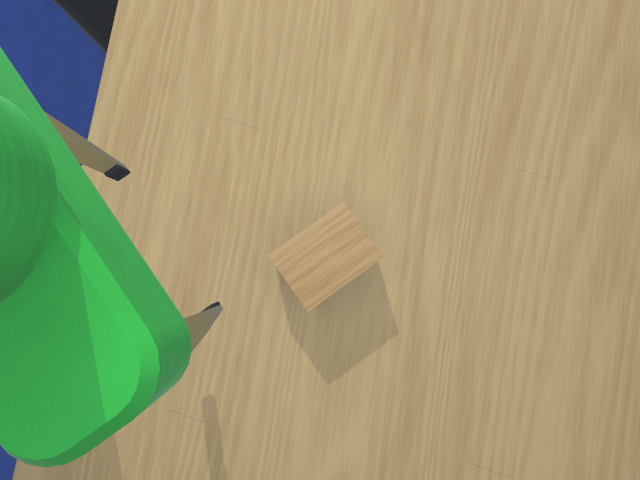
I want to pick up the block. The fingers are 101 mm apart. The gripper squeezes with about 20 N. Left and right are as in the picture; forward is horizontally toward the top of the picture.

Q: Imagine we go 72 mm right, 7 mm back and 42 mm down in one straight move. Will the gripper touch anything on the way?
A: No
